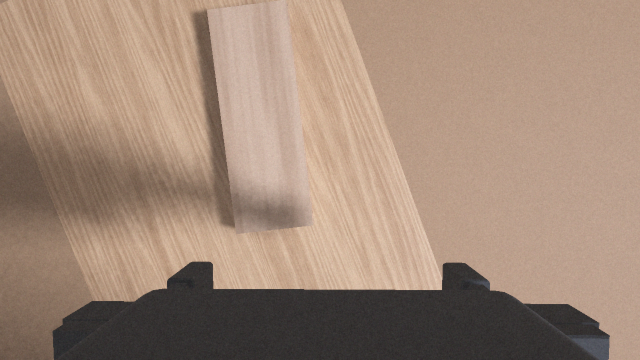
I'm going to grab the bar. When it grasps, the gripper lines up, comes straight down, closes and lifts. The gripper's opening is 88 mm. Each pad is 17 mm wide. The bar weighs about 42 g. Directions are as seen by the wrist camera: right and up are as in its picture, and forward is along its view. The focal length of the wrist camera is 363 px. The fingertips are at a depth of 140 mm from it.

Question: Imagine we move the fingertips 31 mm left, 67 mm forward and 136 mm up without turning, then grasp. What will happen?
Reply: It's held firmly, and lifts cleanly.

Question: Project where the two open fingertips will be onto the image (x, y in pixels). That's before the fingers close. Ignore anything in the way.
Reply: (194, 14) and (348, 12)

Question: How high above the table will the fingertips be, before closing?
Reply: 4 mm
